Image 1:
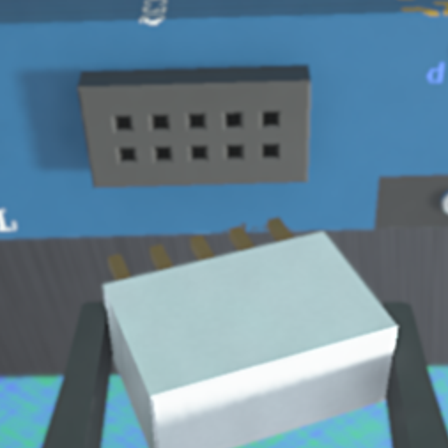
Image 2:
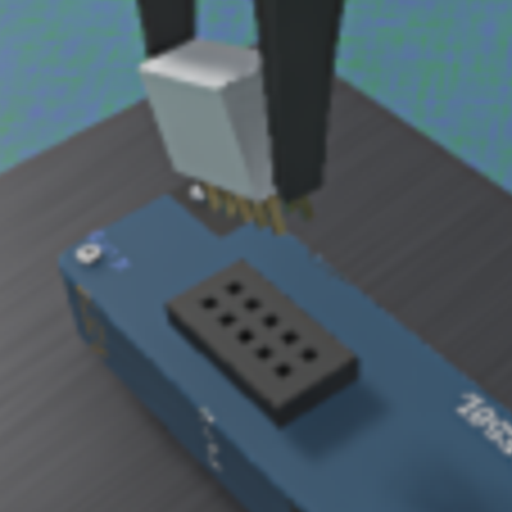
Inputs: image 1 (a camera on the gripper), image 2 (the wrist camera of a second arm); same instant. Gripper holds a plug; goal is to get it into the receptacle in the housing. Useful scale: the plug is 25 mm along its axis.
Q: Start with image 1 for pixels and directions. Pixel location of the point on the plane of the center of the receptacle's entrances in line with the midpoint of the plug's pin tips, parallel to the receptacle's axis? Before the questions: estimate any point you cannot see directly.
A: (200, 160)

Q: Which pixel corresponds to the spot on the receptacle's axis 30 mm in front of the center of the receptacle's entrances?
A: (190, 274)

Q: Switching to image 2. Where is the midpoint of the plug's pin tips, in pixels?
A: (260, 212)

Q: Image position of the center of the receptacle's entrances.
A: (258, 328)

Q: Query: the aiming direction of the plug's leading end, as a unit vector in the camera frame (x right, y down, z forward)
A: [0.29, 0.87, 0.40]

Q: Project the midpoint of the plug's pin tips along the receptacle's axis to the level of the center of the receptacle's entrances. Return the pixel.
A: (275, 315)

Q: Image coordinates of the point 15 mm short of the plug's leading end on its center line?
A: (229, 124)

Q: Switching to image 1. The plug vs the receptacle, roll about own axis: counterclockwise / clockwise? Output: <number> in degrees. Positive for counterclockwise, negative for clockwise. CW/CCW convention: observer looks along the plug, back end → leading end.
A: -1

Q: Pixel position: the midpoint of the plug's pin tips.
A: (196, 257)

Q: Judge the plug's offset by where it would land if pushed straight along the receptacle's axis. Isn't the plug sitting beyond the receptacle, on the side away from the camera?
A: Yes

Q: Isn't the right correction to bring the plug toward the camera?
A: Yes

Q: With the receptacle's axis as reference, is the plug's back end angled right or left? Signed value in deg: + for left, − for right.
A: -21

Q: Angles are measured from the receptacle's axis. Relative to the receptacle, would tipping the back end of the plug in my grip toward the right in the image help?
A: No

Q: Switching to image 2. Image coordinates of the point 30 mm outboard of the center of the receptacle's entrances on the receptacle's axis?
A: (235, 185)

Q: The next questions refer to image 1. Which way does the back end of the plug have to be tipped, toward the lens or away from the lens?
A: Away from the lens

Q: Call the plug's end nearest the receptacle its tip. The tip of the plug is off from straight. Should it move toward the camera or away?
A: toward

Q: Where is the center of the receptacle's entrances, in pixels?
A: (197, 138)

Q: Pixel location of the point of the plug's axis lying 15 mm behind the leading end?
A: (241, 335)

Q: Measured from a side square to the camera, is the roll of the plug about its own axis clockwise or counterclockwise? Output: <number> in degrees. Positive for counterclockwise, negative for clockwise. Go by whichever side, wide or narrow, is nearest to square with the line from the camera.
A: -21

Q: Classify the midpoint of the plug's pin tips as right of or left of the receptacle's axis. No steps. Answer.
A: right

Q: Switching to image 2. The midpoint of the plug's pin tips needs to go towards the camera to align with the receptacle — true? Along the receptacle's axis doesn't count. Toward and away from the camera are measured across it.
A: yes

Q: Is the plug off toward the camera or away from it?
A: away
